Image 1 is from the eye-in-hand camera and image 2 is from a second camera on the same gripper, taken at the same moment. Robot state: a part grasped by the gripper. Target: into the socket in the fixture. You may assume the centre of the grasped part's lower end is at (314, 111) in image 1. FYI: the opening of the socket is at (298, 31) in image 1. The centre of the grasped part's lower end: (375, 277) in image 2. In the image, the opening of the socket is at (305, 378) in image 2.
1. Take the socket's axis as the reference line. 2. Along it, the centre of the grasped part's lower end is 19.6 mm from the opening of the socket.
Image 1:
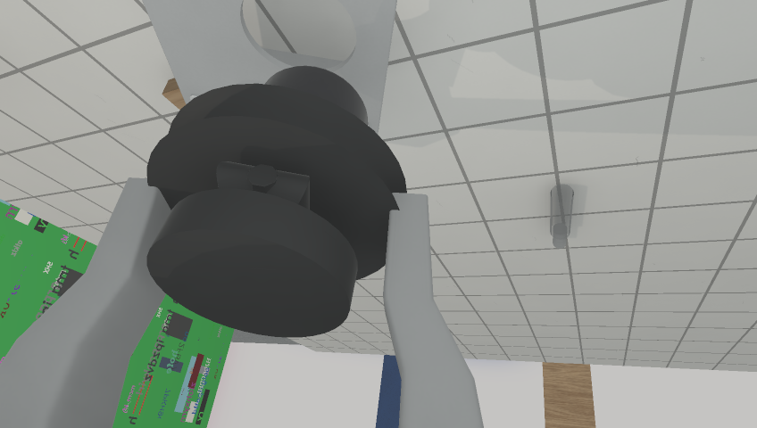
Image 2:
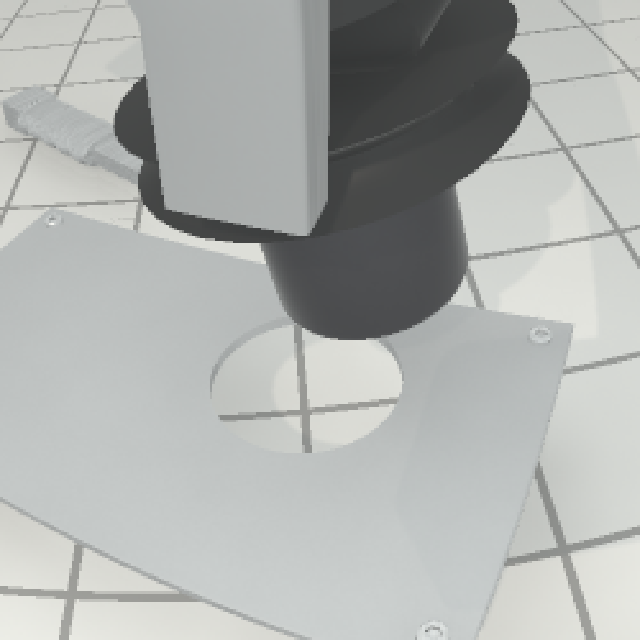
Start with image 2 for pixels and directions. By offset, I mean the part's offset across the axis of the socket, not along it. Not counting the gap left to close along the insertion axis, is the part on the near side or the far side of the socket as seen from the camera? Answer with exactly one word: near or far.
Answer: far

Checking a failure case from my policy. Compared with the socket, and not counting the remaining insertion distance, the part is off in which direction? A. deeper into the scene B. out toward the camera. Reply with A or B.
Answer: A

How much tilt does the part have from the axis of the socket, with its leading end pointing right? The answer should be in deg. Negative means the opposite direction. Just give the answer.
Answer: 11

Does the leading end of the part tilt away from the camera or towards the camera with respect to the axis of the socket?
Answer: towards
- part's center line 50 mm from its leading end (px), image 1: (263, 255)
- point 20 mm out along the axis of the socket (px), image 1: (282, 83)
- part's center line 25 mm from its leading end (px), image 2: (337, 146)
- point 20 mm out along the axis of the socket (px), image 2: (297, 294)
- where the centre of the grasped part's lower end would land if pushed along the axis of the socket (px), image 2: (377, 360)
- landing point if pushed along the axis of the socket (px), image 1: (327, 62)
